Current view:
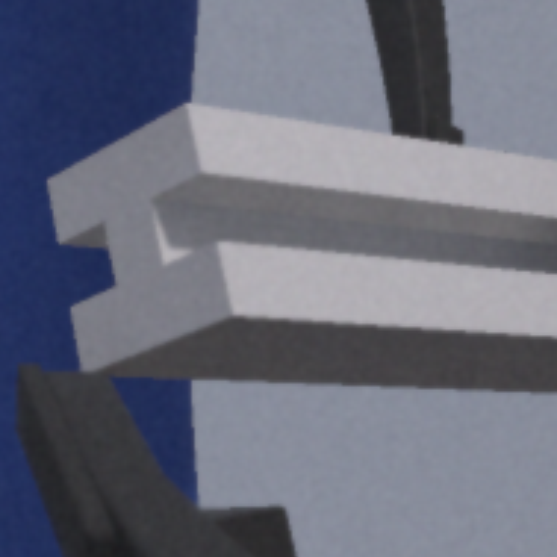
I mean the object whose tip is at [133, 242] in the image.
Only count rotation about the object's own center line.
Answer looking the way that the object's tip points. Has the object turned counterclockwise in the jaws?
no

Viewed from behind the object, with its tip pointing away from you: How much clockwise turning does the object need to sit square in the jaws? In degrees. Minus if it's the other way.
-7

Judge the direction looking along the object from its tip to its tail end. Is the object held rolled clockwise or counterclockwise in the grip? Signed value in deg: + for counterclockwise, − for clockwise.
7

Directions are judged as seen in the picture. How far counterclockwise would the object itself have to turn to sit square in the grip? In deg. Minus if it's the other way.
-7
